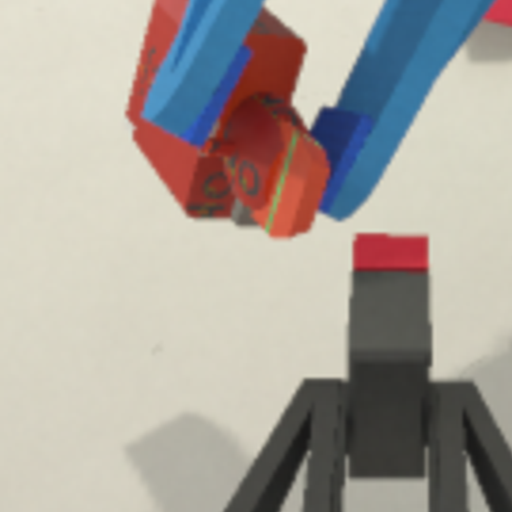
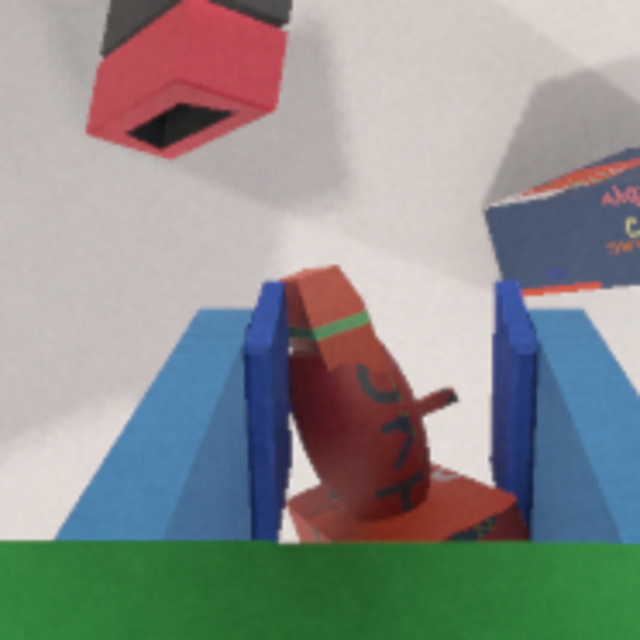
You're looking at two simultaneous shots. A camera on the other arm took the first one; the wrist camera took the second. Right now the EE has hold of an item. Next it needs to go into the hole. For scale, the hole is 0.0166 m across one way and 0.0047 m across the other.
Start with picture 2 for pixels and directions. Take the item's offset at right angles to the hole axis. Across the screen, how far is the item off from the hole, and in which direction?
13.3 mm to the right

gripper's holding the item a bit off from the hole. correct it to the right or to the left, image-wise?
to the left

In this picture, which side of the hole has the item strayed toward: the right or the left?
It has strayed toward the right.

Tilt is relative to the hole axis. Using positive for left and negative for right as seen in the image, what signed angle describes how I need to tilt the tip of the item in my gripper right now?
-29°

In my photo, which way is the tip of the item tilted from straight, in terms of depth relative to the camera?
Toward the camera

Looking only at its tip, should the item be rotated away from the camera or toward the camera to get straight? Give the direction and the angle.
Away from the camera, 13°

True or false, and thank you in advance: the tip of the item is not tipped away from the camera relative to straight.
True
